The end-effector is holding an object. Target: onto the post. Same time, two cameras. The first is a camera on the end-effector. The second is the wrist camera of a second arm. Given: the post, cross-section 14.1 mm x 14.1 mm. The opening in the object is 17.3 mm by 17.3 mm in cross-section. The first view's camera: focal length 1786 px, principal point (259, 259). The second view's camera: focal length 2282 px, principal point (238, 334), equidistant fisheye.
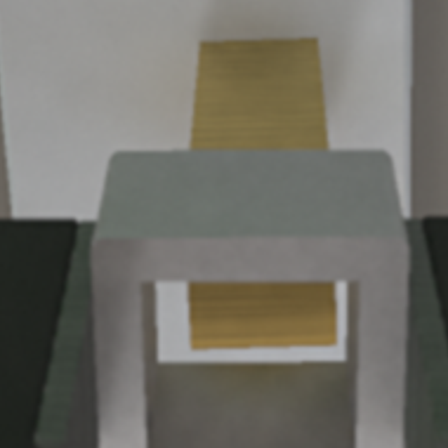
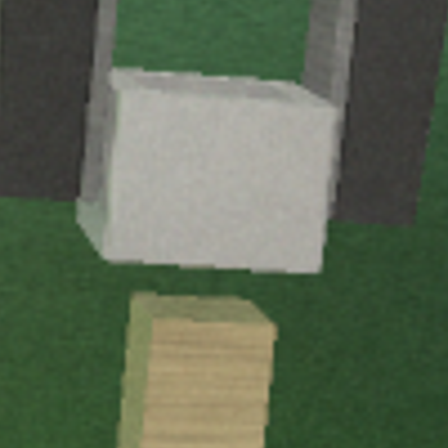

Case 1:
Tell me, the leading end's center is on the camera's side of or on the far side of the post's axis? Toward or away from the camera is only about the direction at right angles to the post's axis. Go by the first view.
Camera's side
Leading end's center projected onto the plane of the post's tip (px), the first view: (251, 247)
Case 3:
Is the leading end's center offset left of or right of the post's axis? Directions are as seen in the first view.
Left
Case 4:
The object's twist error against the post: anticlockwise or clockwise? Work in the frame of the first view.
The twist error is clockwise.
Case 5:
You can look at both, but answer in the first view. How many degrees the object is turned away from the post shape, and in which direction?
2° clockwise
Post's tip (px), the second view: (202, 309)
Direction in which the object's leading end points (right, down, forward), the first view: [0.00, -0.42, 0.91]
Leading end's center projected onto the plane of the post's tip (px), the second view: (189, 302)
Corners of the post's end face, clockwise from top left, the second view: (131, 293), (248, 299), (275, 325), (153, 319)
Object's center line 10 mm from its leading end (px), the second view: (202, 161)
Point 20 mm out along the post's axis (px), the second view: (219, 136)
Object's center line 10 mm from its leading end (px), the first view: (251, 328)
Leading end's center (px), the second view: (194, 247)
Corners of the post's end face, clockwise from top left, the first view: (183, 215), (335, 211), (337, 345), (190, 350)
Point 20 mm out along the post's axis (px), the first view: (262, 385)
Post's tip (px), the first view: (261, 281)
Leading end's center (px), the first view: (251, 277)
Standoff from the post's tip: 6.5 mm
